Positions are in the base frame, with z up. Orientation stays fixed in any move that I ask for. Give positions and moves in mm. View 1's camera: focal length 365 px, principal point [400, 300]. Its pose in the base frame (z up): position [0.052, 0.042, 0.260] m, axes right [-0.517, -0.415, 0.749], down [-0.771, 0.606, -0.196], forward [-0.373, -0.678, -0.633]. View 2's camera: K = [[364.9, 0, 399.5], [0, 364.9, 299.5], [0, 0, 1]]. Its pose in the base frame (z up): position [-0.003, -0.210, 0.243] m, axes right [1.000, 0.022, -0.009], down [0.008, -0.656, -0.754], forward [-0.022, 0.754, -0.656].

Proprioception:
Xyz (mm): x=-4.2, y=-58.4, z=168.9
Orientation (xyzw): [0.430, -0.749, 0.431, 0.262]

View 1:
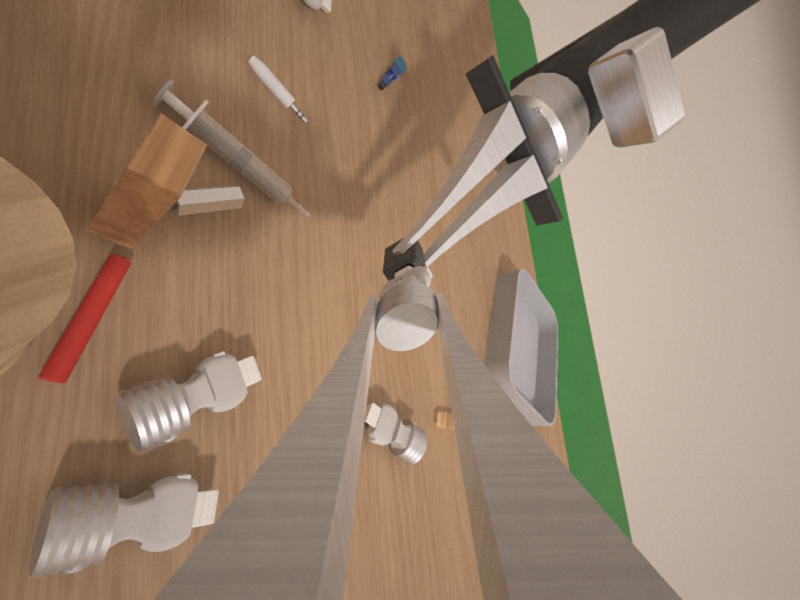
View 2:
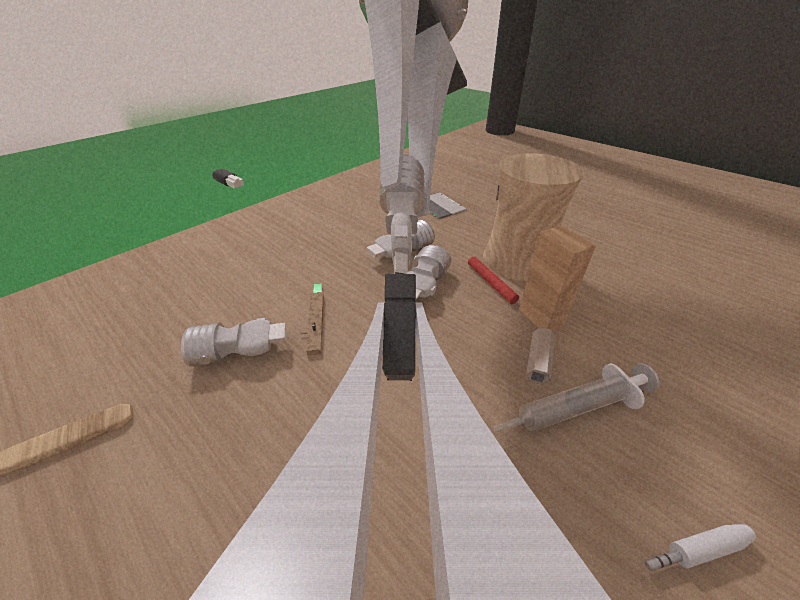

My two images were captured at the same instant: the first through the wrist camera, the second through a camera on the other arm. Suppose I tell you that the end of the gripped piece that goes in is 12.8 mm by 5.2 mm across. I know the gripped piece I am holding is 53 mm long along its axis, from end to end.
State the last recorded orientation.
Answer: [0.430, -0.749, 0.431, 0.262]
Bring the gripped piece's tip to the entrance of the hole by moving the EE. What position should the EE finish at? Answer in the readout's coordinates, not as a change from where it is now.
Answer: x=-4.3, y=-60.8, z=167.8
